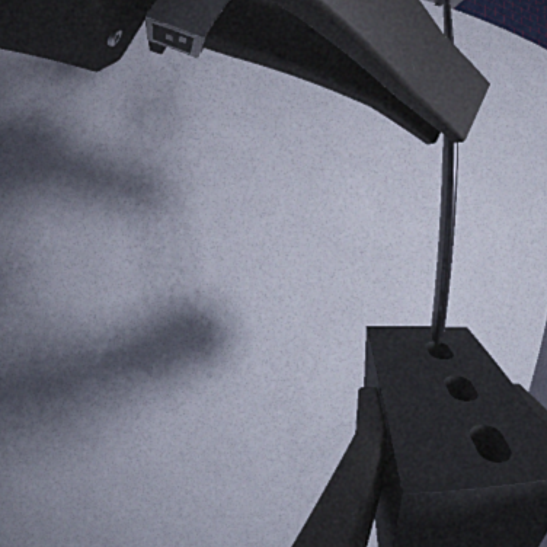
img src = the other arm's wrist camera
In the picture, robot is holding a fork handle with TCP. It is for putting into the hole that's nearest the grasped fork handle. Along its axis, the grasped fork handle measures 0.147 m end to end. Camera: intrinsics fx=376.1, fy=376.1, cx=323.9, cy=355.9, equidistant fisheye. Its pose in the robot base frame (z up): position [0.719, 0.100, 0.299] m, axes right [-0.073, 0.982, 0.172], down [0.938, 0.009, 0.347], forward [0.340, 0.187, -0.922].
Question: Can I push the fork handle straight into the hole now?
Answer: Yes. It's lined up and straight, so slide it straight in.

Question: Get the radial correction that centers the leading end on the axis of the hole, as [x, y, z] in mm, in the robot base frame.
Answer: [-0.1, 1.2, 0.7]

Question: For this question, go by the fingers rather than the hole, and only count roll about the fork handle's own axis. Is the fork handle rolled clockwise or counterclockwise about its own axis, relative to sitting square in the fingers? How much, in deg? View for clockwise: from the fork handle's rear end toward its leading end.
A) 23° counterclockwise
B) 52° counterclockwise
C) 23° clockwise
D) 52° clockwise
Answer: C

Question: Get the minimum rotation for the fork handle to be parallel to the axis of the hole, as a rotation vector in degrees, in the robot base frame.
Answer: [0, 0, 0]

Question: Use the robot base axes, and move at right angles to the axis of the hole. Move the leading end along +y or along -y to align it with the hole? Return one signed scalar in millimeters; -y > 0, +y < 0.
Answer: -1

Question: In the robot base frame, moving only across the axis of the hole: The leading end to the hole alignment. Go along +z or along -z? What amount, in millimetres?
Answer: +z, 1 mm

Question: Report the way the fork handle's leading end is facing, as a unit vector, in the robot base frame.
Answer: [0.99, 0.10, -0.10]
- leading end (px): [436, 341]
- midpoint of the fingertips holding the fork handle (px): [457, 113]
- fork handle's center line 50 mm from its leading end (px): [449, 179]
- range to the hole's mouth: 12.2 cm
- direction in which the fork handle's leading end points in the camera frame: [0.01, 0.89, 0.45]
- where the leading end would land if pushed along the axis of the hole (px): [435, 349]
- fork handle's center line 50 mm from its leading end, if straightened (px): [449, 179]
